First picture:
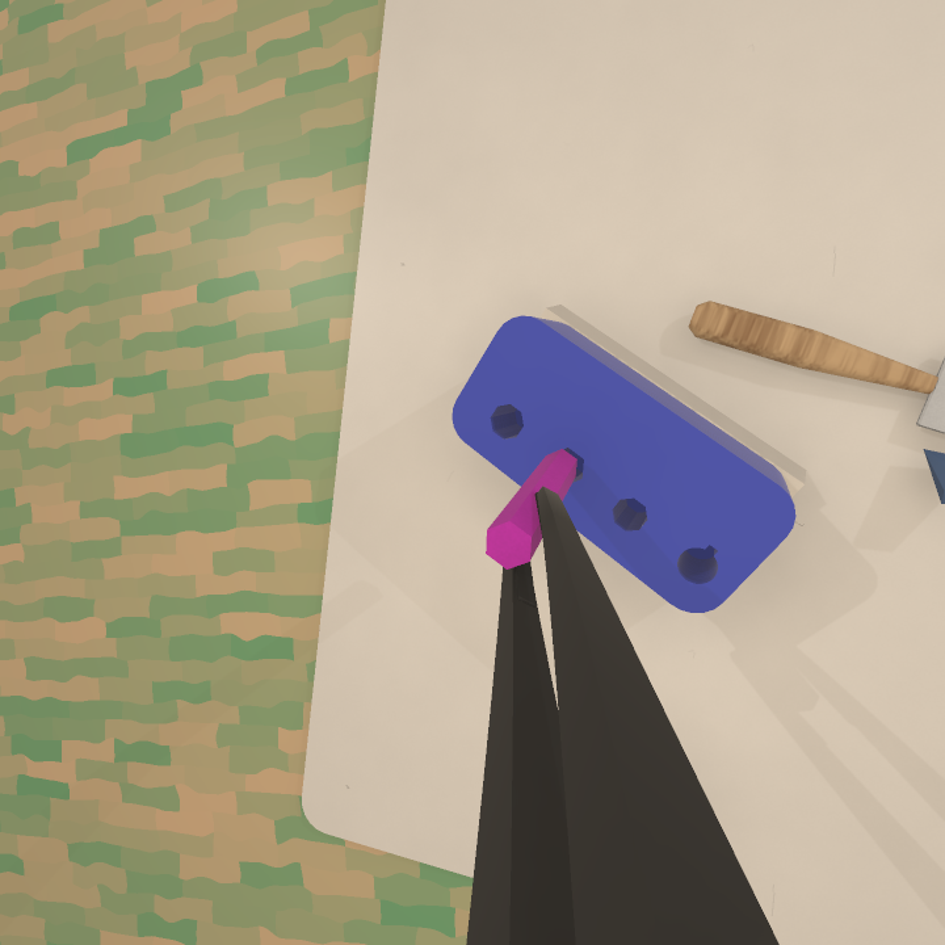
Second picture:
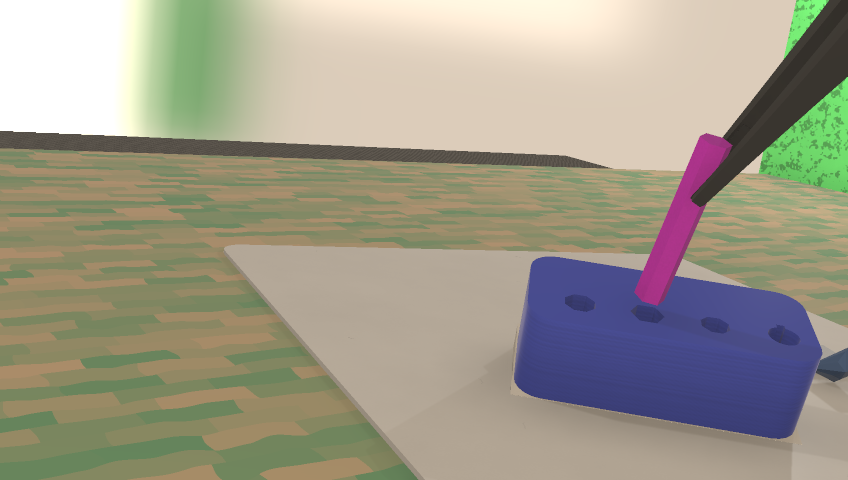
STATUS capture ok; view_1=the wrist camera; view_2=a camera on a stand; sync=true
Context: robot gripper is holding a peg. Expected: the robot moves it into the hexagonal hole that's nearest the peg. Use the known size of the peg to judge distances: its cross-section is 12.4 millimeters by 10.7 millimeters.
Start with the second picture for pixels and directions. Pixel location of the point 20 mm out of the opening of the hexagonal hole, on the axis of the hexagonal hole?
(658, 271)
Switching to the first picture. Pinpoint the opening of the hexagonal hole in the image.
(566, 466)
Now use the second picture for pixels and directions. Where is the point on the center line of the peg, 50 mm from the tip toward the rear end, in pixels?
(695, 189)
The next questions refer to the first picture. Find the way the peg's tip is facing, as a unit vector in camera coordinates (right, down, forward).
[0.32, -0.27, 0.91]
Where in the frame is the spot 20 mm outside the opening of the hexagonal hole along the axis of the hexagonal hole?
(550, 477)
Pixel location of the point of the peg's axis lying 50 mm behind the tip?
(528, 515)
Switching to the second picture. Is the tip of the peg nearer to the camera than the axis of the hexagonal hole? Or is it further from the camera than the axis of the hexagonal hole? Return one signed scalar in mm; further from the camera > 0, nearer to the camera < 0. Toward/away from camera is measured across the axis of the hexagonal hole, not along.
1.1
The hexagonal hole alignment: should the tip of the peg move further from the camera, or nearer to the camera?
Nearer
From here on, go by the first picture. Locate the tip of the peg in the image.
(560, 466)
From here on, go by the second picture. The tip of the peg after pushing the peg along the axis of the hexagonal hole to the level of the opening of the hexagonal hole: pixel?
(645, 311)
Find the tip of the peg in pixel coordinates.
(648, 296)
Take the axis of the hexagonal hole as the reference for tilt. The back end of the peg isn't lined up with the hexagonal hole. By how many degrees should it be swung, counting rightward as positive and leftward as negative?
-7.8°
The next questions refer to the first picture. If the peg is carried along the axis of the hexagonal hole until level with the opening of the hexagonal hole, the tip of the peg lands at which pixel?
(566, 462)
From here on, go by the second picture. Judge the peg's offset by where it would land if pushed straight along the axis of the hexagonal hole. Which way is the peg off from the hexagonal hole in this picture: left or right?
left
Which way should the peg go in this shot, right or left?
It should go right.
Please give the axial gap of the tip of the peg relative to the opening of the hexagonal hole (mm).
7.4 mm
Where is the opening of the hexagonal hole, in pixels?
(647, 313)
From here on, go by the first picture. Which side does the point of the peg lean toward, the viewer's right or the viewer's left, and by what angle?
The viewer's left, 5.9°
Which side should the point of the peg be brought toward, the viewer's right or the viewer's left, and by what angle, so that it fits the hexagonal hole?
The viewer's right, 5.9°
